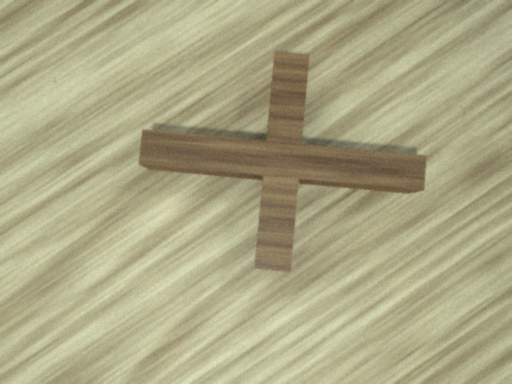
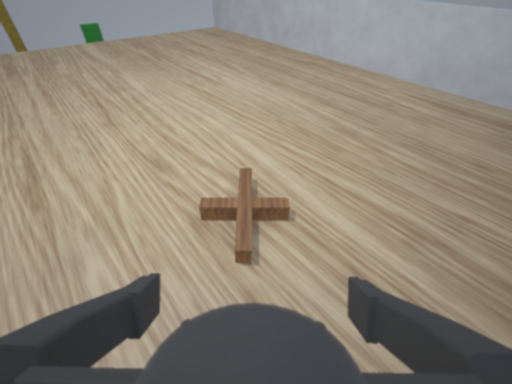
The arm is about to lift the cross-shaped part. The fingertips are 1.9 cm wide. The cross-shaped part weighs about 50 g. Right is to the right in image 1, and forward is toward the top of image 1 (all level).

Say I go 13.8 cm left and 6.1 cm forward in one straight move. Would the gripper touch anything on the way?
No
